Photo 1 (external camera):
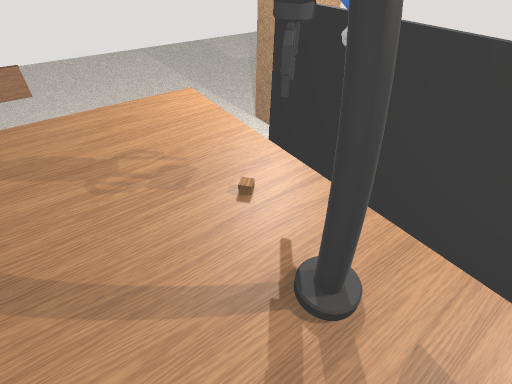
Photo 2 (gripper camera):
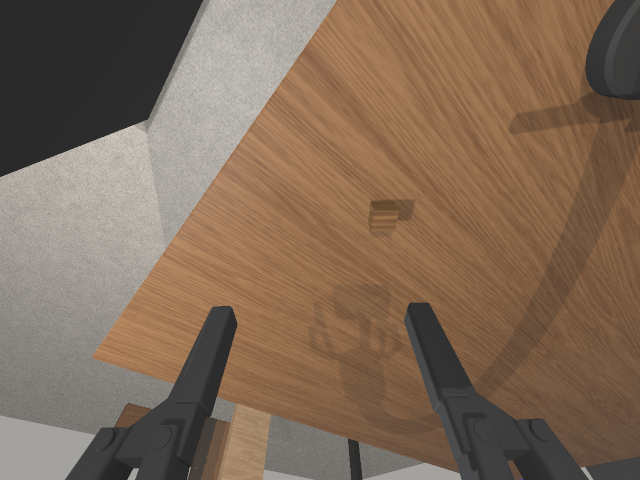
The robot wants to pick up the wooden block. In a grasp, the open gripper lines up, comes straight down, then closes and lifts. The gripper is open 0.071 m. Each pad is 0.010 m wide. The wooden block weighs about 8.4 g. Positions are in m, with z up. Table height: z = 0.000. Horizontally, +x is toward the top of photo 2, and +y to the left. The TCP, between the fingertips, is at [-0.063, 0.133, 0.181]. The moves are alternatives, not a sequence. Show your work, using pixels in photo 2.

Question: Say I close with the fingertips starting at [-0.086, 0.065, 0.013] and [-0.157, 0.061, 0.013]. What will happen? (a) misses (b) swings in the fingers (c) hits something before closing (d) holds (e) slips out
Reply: Open fingertips: [385, 190] and [379, 246]
Their height above the table: 0.013 m
Way in: clear.
The fingers overlap it by 0.008 m from their tips.
Width at the pads: 0.025 m
Once gripped, the pads press on it head-on.
Weight: about 8.4 g
Center of mass: [382, 216], 0.001 m horizontally from the middle of where it's gripped
The pads can hold that.
Answer: d

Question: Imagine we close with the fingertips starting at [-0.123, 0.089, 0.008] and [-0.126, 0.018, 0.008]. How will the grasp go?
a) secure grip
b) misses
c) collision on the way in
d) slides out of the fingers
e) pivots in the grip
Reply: Open fingertips: [357, 218] and [420, 221]
Their height above the table: 0.008 m
Way in: clear.
The fingers overlap it by 0.013 m from their tips.
Width at the pads: 0.025 m
Once gripped, the pads press on it head-on.
Weight: about 8.4 g
Center of mass: [382, 216], 0.006 m horizontally from the middle of where it's gripped
The pads can hold that.
Answer: a

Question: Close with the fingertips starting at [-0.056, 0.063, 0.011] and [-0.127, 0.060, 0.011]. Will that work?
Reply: Open fingertips: [391, 159] and [384, 223]
Their height above the table: 0.011 m
Way in: a finger hits the wooden block at [391, 228].
Answer: No

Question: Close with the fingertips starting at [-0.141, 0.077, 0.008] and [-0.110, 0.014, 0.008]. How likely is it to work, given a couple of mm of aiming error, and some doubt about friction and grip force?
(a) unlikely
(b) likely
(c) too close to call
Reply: Open fingertips: [366, 232] and [428, 208]
Their height above the table: 0.008 m
Way in: clear.
The fingers overlap it by 0.013 m from their tips.
They only catch its edge, so the first finger pushes it aside.
Answer: a
